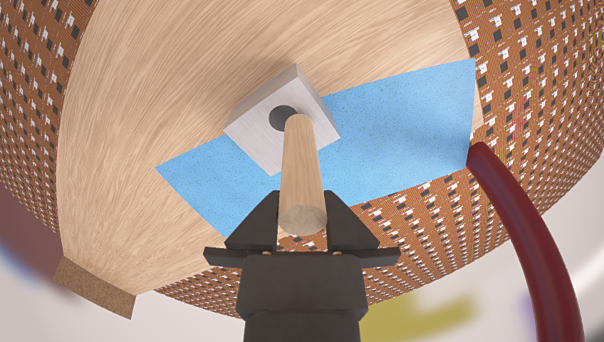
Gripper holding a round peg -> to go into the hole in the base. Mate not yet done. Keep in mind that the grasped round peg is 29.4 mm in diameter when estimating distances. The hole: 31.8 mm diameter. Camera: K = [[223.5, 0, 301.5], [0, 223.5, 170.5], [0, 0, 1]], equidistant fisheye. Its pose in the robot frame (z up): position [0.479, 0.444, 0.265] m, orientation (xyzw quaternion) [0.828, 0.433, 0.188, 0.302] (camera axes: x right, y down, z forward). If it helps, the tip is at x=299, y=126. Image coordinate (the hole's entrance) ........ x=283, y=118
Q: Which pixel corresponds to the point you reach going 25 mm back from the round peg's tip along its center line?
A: x=299, y=138
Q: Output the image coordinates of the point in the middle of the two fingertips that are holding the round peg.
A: x=302, y=192
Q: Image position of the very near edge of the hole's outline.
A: x=283, y=105
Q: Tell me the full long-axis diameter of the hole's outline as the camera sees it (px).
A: 30
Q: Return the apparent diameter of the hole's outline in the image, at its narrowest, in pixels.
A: 26
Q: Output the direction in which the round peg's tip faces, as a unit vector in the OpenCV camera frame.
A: [-0.03, -0.61, 0.79]
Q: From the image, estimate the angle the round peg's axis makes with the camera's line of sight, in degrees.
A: 26
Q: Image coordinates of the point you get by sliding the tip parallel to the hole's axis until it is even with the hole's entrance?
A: x=298, y=123
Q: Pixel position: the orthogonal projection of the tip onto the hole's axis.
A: x=283, y=121
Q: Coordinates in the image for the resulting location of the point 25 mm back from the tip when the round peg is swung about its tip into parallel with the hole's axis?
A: x=300, y=140
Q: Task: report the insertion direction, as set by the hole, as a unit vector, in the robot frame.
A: [0.00, 0.00, -1.00]
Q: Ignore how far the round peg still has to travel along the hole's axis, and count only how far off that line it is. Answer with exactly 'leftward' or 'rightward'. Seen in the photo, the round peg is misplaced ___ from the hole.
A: rightward
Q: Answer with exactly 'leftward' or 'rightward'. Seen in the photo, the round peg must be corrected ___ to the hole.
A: leftward
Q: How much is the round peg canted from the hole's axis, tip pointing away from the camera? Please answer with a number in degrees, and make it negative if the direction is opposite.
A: 4
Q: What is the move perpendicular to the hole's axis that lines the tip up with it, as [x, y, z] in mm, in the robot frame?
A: [-14.1, -9.5, 0.0]
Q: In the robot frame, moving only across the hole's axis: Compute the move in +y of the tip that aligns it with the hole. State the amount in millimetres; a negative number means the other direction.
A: -9.5
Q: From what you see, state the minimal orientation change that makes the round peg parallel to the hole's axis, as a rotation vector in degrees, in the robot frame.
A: [1, 4, 0]
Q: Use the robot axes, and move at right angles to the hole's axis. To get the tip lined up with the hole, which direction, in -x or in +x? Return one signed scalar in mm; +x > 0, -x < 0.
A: -14.1
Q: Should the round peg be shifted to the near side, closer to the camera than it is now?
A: Yes
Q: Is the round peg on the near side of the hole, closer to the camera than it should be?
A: No
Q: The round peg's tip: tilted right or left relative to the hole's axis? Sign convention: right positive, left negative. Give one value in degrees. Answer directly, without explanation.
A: 1
